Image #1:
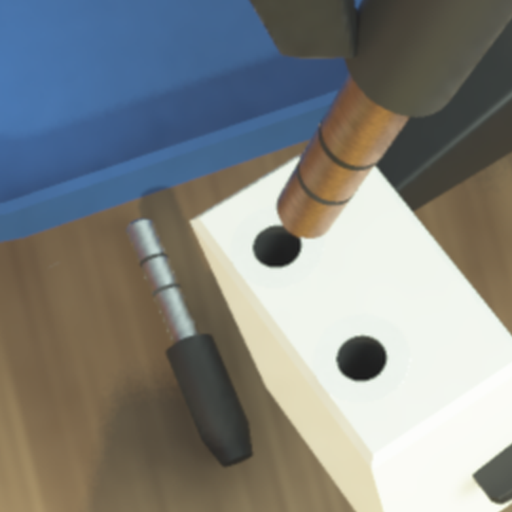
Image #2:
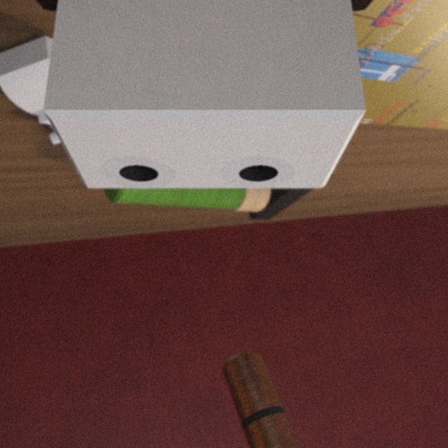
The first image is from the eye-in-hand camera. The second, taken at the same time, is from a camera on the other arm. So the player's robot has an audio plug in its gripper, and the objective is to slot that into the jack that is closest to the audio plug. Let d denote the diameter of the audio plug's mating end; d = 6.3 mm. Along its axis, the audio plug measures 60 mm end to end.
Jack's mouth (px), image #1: (361, 358)
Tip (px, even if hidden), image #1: (302, 214)
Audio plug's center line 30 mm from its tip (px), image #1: (401, 60)
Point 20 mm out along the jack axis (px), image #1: (343, 284)
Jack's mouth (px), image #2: (258, 173)
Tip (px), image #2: (239, 357)
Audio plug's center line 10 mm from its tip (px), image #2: (264, 423)
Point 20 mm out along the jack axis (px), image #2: (263, 288)
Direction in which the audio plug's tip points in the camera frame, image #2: [-0.31, -0.73, 0.61]
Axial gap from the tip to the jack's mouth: 30.5 mm
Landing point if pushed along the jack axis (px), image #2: (235, 176)
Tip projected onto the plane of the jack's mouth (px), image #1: (338, 340)
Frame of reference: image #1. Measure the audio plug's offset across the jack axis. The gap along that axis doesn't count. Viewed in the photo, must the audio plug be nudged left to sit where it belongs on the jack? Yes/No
No
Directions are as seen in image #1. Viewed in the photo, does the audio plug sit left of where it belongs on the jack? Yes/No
Yes
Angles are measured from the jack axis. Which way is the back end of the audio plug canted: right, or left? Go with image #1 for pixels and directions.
It's canted right.
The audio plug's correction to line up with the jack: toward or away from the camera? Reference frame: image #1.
Toward
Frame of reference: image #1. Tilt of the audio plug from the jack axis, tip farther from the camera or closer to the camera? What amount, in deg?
Farther, 12 degrees
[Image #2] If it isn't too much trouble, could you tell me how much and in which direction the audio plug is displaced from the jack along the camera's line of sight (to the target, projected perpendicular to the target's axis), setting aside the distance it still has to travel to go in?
0.7 mm away from the camera
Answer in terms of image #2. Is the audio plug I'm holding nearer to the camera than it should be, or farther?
It's farther than it should be.
